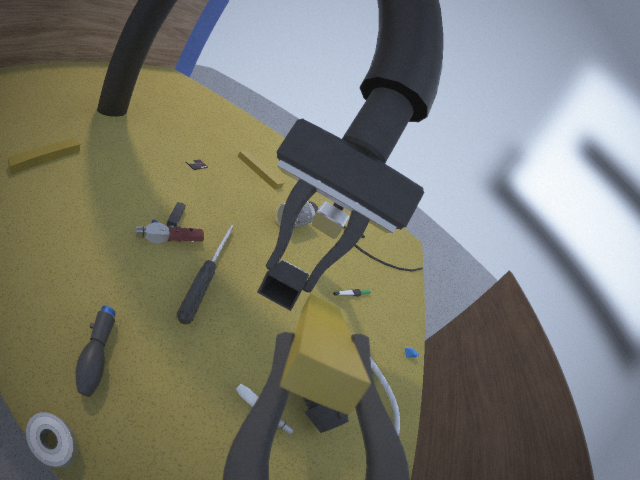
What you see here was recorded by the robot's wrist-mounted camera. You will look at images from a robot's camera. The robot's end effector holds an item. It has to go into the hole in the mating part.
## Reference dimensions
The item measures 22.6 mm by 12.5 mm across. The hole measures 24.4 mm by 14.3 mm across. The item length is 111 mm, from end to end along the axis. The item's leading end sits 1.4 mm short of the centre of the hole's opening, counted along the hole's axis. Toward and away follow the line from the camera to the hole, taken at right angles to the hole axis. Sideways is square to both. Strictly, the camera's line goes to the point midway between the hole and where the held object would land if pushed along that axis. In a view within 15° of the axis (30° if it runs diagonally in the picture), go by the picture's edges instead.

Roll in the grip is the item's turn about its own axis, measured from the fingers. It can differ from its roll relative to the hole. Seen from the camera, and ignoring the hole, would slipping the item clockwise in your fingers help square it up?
No
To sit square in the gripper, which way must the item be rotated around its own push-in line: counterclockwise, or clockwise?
It must be rotated counterclockwise, by 26 degrees.
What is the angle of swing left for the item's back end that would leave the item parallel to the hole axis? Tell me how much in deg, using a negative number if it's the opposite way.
0
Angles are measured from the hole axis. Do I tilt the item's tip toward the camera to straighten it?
Yes.
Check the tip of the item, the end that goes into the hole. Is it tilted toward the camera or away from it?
Away from it
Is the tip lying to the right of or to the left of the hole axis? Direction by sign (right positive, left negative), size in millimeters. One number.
31.3
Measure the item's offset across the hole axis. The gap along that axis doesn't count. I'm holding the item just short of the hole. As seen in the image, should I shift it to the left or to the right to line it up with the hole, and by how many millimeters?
To the left, 31.3 mm
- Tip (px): [320, 308]
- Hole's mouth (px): [278, 291]
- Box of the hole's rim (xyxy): [259, 274, 298, 308]
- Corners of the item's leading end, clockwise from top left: [310, 293], [339, 308], [330, 323], [302, 308]
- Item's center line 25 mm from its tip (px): [321, 317]
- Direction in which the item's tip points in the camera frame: [-0.01, 0.06, 1.00]
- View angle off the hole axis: 20°
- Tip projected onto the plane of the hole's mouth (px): [320, 307]
